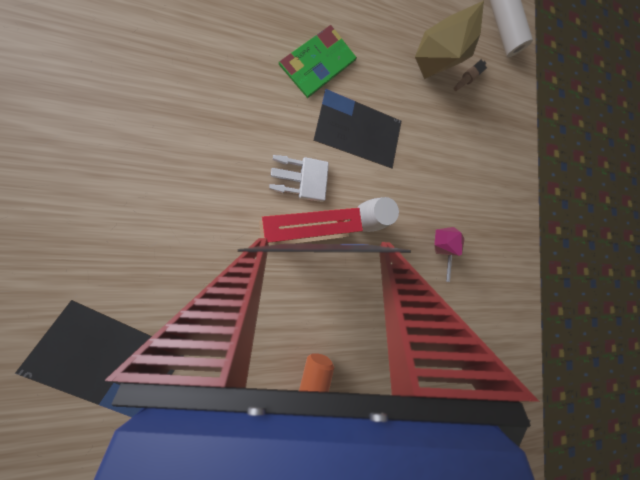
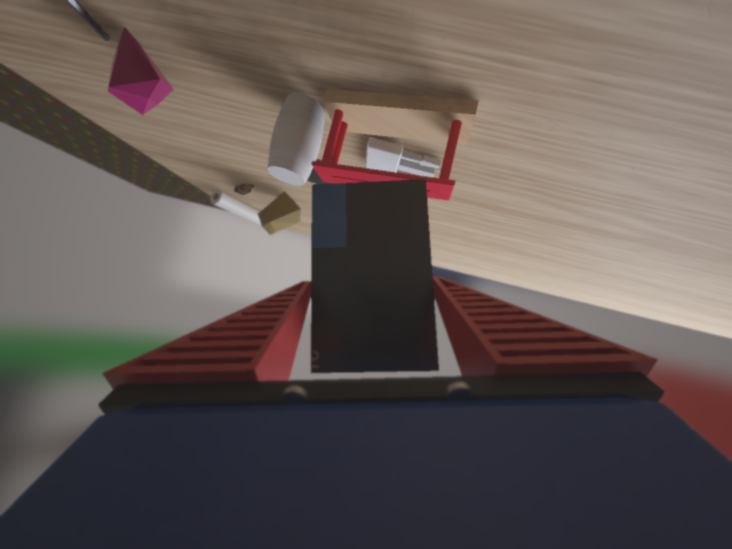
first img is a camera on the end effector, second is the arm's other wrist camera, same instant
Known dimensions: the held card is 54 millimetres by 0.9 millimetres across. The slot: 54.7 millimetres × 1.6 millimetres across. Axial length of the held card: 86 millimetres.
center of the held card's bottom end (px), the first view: (323,244)
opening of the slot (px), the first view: (316,223)
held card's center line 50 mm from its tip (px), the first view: (323,246)
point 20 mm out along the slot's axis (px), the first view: (324,219)
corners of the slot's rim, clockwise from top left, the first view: (280,226), (350,219), (350,221), (280,228)
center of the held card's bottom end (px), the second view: (368,181)
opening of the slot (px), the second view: (378,183)
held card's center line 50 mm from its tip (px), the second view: (371,287)
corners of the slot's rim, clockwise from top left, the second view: (332,175), (428,190), (428,191), (333,177)
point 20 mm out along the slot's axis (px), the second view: (369,218)
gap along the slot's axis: 7.4 mm
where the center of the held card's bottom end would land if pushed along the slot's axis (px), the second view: (372,167)
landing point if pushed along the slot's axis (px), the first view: (321,244)
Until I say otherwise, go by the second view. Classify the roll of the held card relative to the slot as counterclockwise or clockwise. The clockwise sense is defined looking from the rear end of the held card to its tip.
clockwise
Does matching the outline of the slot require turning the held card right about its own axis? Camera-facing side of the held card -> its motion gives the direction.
no
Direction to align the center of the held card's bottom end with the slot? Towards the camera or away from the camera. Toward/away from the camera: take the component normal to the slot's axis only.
away
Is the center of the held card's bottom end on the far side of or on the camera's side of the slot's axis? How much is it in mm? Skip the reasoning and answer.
camera's side, 14.9 mm
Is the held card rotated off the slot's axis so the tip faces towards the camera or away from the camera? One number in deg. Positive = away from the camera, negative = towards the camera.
6
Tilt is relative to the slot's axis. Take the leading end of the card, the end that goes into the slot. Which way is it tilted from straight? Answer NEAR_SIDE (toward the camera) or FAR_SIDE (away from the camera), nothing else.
FAR_SIDE
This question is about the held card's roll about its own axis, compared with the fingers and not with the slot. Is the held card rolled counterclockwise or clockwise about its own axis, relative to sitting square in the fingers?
counterclockwise
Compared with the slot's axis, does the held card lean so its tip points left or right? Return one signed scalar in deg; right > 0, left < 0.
-15
